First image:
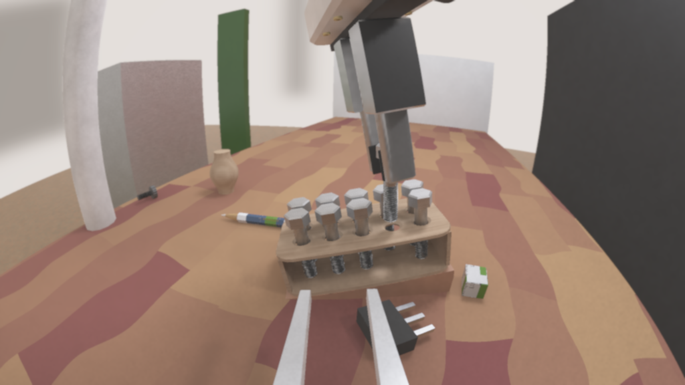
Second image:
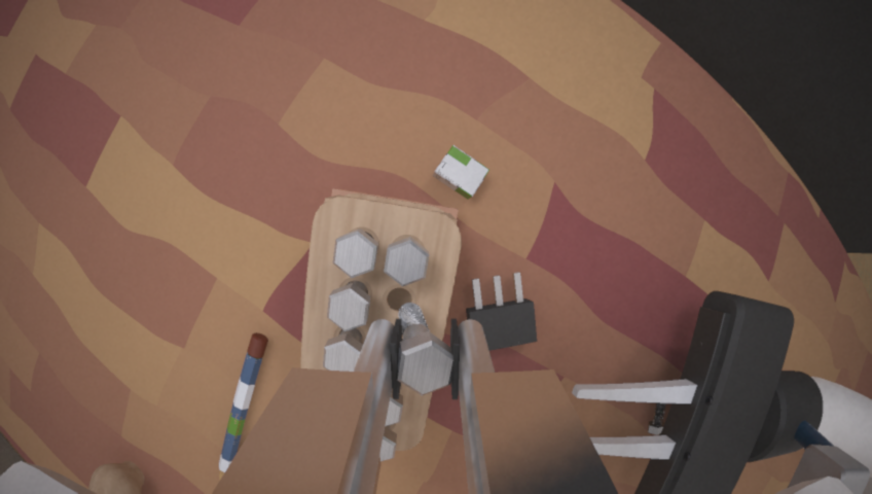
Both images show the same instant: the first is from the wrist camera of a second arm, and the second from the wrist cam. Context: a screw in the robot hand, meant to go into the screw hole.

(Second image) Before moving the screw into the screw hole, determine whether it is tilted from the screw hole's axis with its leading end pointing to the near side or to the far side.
far side
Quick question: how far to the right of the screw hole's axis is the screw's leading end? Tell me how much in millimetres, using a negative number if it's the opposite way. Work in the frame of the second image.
4.8
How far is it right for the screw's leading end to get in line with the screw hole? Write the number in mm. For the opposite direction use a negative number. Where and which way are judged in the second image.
-4.8
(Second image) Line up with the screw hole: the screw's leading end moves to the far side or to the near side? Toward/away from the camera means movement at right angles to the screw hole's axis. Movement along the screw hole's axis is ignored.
near side
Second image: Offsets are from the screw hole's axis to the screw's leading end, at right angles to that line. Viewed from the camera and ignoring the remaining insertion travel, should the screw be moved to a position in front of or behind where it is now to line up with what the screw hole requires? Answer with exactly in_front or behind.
in_front
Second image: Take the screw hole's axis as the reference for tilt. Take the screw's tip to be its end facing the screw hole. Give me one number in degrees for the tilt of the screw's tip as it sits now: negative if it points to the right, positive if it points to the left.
+5°
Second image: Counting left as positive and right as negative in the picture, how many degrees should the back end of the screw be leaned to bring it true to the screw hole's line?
5°
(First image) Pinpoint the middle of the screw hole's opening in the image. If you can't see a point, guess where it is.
(392, 225)
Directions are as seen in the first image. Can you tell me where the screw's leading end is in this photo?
(390, 218)
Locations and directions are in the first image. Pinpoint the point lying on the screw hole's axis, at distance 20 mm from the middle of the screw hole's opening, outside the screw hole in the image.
(390, 200)
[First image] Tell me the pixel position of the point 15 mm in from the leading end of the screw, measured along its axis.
(390, 200)
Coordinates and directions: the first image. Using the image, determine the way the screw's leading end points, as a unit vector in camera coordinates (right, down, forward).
[0.07, 0.89, 0.45]
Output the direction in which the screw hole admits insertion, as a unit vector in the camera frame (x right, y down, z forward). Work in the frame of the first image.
[0.14, 0.91, 0.38]
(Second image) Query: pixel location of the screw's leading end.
(410, 313)
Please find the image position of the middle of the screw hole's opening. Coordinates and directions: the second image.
(399, 300)
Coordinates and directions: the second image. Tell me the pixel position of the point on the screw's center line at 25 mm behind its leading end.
(416, 334)
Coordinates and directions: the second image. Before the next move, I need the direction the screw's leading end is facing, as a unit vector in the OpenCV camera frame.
[-0.15, -0.13, 0.98]
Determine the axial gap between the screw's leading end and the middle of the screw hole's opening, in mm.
8.7
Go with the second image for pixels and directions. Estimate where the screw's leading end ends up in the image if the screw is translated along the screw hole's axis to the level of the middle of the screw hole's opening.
(410, 306)
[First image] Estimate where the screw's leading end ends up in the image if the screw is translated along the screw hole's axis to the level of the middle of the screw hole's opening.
(391, 229)
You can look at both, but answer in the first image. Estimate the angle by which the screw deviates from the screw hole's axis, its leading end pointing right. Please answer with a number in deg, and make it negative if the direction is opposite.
-5
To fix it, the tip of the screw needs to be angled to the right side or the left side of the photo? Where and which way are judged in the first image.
It needs to be angled to the right side.
